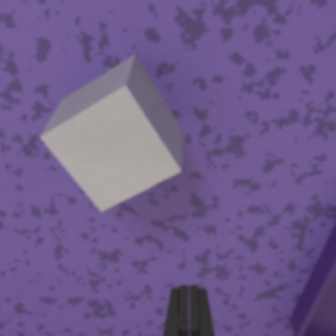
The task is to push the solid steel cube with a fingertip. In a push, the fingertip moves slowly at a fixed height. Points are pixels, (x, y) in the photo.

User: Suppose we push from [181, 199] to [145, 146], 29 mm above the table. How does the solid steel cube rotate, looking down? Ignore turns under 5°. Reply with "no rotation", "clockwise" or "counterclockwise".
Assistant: counterclockwise

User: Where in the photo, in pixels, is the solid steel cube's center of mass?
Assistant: [118, 133]

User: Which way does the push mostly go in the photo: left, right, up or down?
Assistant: up
